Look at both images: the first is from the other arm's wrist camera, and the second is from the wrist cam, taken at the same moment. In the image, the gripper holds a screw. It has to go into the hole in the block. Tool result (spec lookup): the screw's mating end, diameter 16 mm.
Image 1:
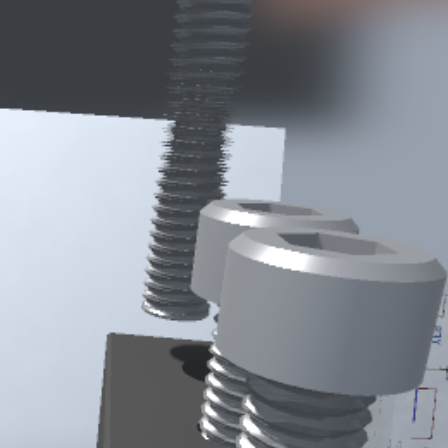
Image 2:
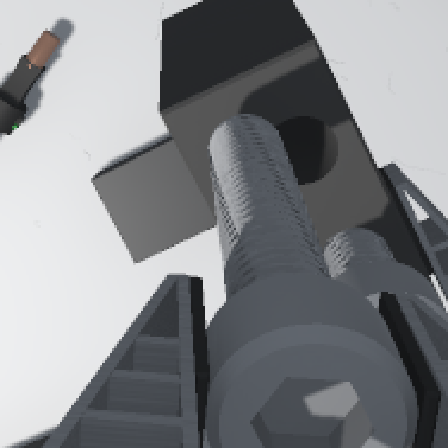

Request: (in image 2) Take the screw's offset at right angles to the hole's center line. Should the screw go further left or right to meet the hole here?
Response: right
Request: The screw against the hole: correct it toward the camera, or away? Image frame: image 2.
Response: away
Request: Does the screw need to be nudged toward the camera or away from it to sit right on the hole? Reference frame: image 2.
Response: Away from it
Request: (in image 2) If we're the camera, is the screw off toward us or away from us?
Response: toward us
